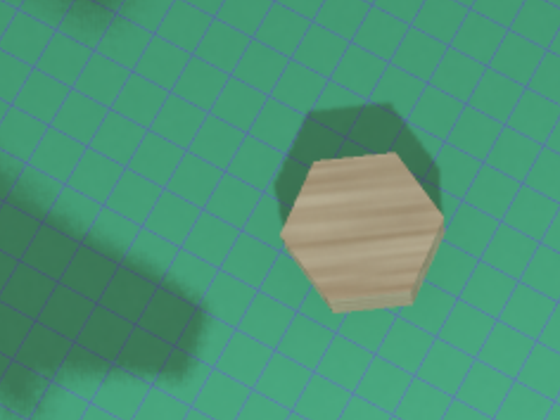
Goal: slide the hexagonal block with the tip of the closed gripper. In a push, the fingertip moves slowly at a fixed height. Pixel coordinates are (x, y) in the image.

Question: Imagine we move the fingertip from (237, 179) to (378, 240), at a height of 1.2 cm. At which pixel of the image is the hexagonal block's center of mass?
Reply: (364, 234)

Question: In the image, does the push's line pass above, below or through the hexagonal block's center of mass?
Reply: Through it

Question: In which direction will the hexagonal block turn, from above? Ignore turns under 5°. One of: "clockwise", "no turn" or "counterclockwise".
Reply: no turn
